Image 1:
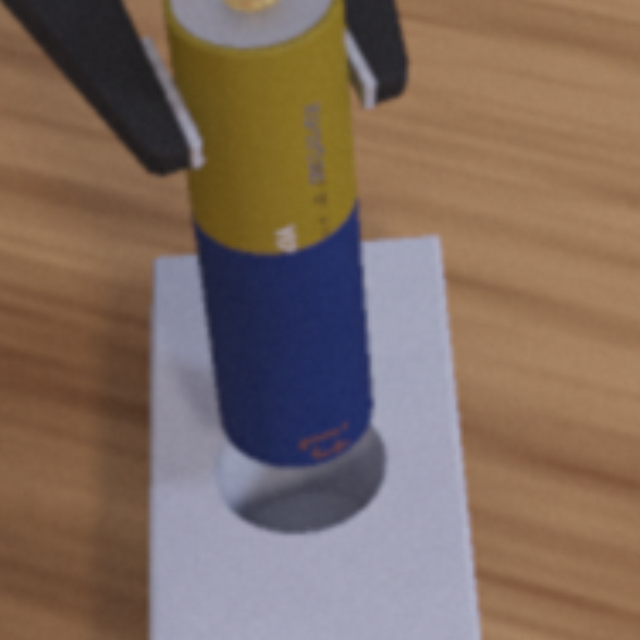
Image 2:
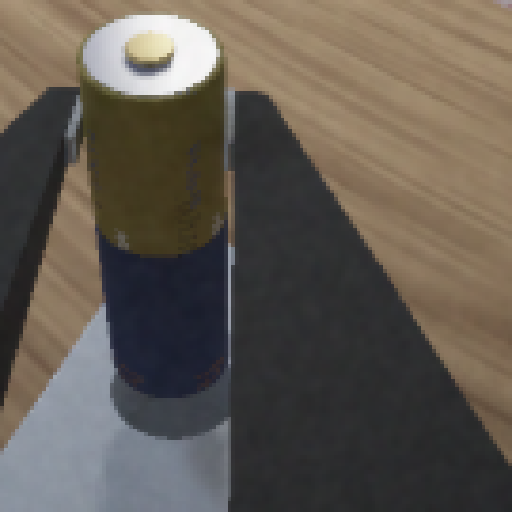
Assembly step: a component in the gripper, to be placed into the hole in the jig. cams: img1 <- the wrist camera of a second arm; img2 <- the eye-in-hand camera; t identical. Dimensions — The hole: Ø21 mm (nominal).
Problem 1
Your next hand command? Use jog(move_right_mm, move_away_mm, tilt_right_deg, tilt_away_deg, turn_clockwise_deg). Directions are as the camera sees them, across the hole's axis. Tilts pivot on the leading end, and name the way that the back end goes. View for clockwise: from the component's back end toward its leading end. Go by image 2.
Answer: jog(0.2, -0.2, 0, 0, 0)
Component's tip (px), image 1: (296, 409)
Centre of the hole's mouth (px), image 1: (300, 464)
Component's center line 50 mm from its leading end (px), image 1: (263, 100)
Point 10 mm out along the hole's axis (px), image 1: (294, 410)
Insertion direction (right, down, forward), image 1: [0.04, 0.74, 0.67]
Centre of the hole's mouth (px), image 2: (174, 389)
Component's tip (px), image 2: (170, 355)
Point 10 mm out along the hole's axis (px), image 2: (171, 356)
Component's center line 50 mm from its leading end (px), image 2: (155, 139)
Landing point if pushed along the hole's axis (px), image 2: (173, 388)
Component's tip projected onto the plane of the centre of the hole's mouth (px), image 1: (302, 465)
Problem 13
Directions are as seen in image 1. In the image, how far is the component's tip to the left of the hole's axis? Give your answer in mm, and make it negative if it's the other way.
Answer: -0.3
